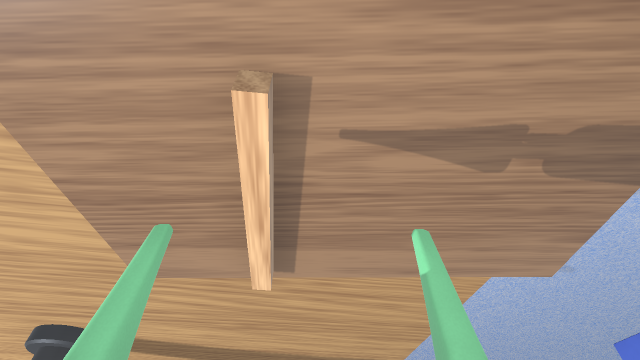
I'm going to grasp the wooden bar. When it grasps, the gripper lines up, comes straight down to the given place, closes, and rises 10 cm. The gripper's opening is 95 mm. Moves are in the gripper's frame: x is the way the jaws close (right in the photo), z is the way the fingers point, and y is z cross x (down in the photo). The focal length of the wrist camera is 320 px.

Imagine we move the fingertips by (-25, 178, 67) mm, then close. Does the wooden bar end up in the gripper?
No

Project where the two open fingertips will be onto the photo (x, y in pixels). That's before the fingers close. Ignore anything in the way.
(228, 282) and (330, 284)

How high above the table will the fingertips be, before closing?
6 mm

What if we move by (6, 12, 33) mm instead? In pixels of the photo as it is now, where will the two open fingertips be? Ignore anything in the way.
(214, 187) and (406, 191)

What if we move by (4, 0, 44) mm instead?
(210, 154) and (403, 158)

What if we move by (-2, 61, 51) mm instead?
(225, 220) and (373, 223)
